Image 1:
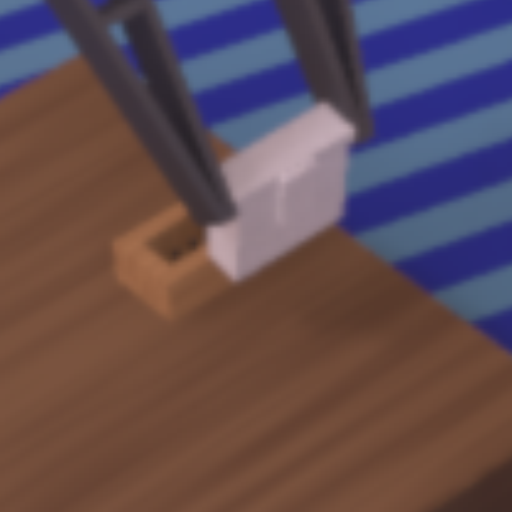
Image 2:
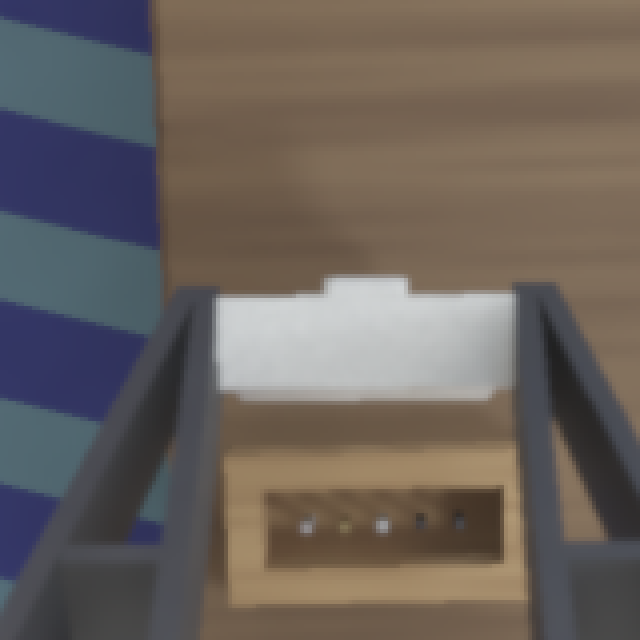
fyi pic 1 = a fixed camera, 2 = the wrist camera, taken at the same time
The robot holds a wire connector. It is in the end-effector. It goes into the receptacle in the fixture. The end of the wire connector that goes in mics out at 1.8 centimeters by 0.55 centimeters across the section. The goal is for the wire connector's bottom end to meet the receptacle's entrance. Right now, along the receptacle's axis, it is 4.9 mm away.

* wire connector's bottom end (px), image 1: (276, 237)
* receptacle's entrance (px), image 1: (209, 221)
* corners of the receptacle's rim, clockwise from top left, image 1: (141, 242), (248, 178), (277, 200), (170, 265)
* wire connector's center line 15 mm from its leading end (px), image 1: (279, 158)
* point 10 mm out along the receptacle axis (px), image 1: (204, 163)
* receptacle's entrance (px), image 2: (383, 528)
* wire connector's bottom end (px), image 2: (364, 363)
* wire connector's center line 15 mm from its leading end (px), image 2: (366, 343)
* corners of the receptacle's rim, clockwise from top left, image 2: (261, 491), (503, 485), (504, 565), (263, 570)
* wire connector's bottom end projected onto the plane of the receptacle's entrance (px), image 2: (365, 360)
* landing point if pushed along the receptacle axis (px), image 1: (278, 265)
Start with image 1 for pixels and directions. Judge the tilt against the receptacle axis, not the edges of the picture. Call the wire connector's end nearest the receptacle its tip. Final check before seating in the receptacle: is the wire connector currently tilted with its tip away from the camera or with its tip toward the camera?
It is tilted with its tip 7.5° away from the camera.
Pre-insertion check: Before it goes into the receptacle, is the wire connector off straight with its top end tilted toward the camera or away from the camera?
Its top end is tilted 7.5° toward the camera.
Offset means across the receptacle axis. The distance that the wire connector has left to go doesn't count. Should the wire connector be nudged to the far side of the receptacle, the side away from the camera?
Yes
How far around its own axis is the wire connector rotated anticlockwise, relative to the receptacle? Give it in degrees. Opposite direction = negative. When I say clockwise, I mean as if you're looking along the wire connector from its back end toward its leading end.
-0.8
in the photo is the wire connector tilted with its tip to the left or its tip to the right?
left
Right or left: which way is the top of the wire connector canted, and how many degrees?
Right, 3.9 degrees
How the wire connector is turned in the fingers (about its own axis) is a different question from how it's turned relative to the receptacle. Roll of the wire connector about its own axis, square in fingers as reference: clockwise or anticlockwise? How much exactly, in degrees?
anticlockwise, 0.1°
